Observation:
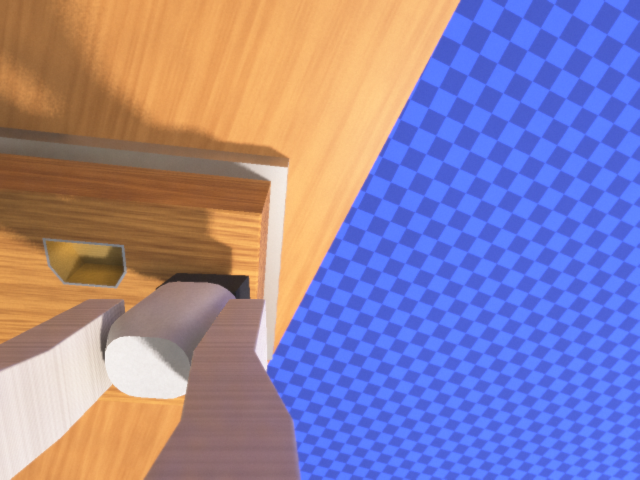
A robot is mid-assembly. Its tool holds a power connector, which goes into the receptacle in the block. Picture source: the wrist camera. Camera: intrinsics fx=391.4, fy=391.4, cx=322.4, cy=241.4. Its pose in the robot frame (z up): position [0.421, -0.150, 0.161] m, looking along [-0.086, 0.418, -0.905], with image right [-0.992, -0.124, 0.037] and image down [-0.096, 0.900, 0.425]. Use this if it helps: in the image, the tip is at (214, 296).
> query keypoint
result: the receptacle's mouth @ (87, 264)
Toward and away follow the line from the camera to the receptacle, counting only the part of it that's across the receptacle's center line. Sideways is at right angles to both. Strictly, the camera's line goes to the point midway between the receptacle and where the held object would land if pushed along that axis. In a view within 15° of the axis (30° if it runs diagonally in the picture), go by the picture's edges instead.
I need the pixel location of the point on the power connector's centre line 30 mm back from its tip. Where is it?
(166, 348)
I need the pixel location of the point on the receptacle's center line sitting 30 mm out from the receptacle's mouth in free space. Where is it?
(24, 323)
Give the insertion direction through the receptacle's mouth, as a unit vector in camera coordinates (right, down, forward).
[-0.04, -0.42, 0.90]
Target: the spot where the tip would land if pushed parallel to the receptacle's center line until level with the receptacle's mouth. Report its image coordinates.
(221, 278)
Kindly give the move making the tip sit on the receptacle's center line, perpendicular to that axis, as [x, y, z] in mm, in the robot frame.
[41.7, -0.7, 0.0]
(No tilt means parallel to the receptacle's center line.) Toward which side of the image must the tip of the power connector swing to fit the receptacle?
Left
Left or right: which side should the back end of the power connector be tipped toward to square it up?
Right
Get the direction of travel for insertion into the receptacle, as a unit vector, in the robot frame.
[0.00, 0.00, -1.00]
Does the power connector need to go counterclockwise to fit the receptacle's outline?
No
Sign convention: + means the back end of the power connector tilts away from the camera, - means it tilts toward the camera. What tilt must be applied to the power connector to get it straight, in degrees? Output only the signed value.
+3
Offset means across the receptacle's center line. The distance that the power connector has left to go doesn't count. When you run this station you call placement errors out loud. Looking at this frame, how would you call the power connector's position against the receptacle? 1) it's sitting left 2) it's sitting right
2
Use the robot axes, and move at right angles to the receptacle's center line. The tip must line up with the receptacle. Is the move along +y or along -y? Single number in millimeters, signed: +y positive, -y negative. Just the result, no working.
-0.7
